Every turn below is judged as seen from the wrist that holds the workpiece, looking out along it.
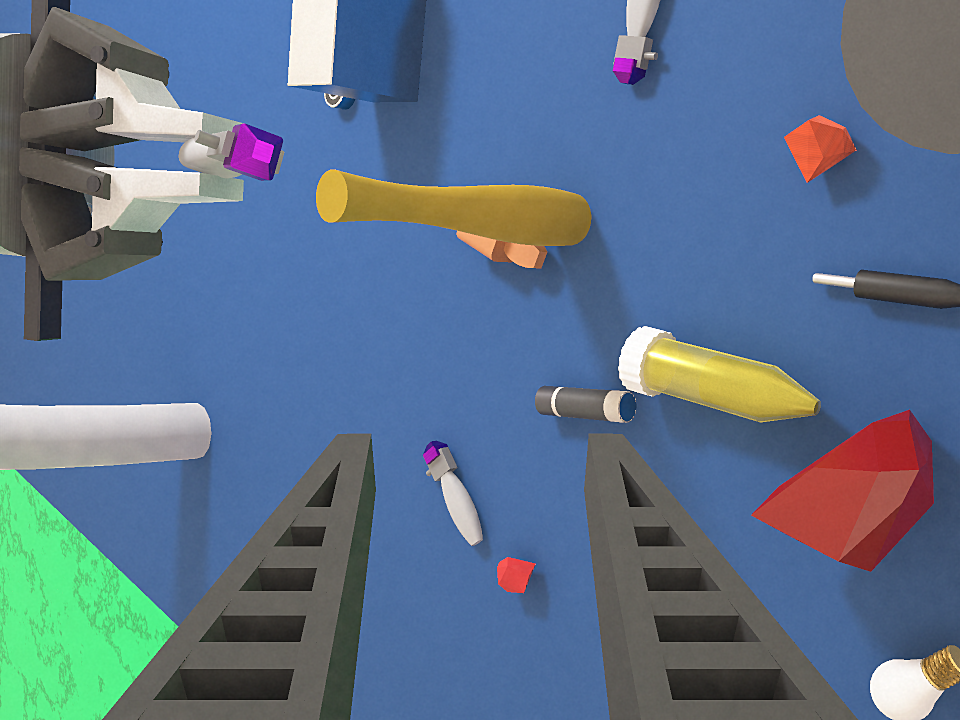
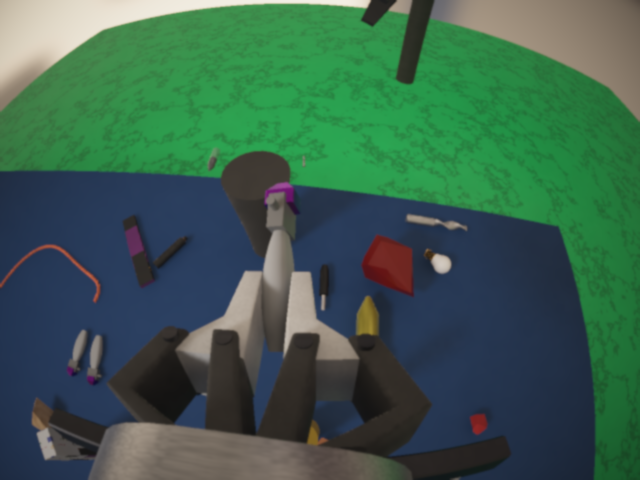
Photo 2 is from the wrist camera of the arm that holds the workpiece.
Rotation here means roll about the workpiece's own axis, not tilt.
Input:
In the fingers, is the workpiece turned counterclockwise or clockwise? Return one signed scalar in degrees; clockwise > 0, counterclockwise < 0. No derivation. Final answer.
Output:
-13

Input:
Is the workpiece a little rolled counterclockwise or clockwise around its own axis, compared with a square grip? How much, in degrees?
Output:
Counterclockwise, 13°
